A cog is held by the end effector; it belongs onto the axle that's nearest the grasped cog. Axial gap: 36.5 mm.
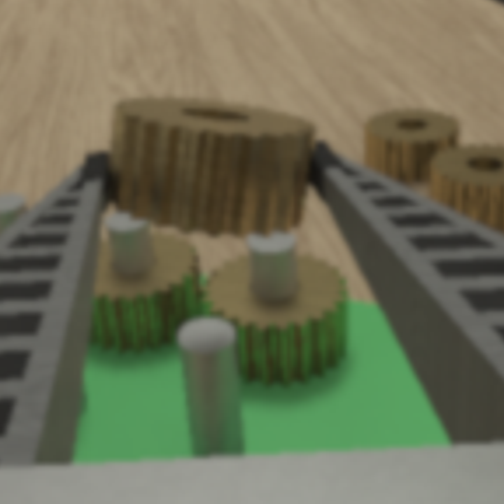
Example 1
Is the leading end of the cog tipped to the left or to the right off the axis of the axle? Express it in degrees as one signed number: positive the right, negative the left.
-12

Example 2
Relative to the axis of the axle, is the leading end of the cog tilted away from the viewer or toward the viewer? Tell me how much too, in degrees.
11° toward

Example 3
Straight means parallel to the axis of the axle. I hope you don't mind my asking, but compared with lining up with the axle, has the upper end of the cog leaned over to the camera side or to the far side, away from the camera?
Far side

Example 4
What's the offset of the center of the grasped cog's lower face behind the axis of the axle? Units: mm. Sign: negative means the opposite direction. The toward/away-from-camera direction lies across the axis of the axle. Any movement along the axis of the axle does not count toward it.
-6

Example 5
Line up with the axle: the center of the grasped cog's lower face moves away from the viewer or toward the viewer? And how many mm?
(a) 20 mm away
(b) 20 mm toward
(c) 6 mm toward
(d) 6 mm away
d

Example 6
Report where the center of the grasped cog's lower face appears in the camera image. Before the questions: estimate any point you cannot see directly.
(204, 206)

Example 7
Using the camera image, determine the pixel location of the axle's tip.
(206, 334)

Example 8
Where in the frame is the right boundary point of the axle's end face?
(235, 332)

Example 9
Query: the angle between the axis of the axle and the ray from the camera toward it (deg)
54

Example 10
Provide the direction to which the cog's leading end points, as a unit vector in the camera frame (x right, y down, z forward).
[-0.10, 0.97, 0.21]

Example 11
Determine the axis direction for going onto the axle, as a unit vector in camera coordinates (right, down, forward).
[0.11, 0.91, 0.39]

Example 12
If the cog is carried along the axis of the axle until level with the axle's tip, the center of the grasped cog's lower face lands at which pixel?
(218, 351)
